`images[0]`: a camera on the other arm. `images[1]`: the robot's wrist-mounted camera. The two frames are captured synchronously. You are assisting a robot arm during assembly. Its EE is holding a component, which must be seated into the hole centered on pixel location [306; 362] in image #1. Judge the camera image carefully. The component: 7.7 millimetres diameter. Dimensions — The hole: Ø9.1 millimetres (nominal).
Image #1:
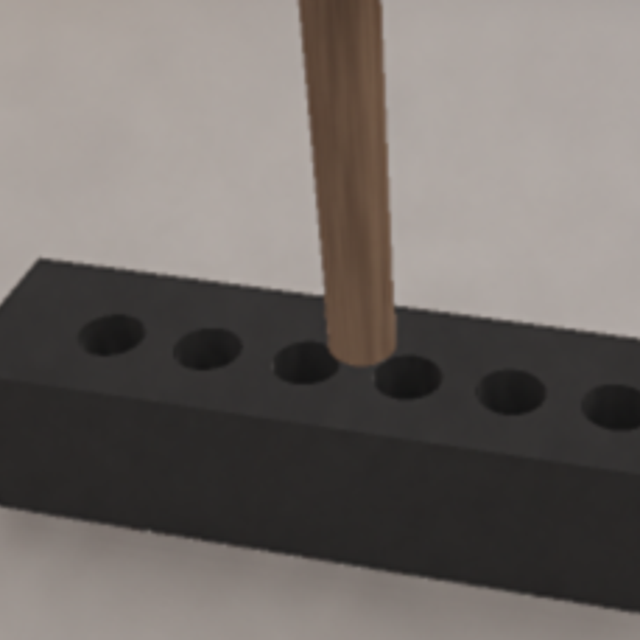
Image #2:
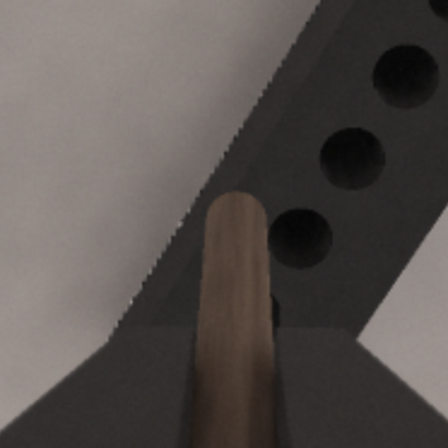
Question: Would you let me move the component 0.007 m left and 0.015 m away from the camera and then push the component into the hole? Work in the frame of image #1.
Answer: Yes. It's already straight, so go ahead.

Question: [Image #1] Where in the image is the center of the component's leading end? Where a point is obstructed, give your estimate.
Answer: (362, 349)

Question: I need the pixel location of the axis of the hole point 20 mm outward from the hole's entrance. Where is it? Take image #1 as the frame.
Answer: (292, 229)

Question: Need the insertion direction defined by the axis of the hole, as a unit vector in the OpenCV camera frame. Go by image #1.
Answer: [-0.01, 0.72, 0.70]

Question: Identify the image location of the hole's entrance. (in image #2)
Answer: (352, 159)

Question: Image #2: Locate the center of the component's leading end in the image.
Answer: (236, 218)

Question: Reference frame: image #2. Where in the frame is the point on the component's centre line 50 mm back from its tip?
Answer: (234, 409)

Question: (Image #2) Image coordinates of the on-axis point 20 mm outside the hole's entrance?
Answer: (366, 208)

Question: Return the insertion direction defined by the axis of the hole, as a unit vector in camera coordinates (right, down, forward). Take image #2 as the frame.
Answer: [0.00, -0.23, 0.97]

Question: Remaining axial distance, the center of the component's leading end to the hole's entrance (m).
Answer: 0.013 m

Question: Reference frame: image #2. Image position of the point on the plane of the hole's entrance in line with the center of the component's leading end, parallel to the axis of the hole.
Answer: (236, 185)

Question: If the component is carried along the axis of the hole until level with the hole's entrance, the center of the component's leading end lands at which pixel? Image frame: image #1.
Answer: (368, 433)

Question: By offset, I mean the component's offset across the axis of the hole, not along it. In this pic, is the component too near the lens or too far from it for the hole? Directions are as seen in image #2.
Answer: Too far

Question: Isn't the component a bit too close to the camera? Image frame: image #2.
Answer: No
